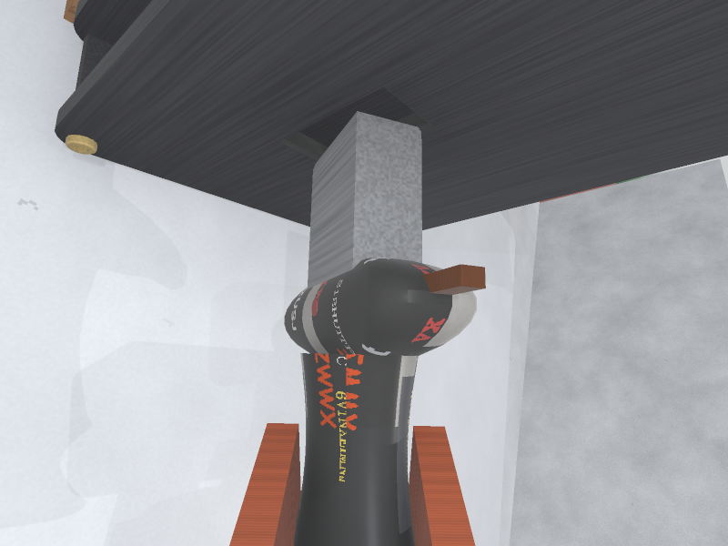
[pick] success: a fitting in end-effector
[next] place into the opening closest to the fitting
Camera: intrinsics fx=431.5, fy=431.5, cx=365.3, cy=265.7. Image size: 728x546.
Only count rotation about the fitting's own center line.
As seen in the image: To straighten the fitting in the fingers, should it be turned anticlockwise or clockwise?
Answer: anticlockwise
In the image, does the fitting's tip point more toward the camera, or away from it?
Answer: away
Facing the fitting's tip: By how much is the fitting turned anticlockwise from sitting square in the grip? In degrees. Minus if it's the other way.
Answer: 23
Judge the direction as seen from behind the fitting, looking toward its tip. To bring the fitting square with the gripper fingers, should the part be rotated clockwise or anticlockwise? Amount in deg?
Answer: anticlockwise, 23°
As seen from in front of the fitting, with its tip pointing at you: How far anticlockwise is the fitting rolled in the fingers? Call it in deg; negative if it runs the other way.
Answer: 23
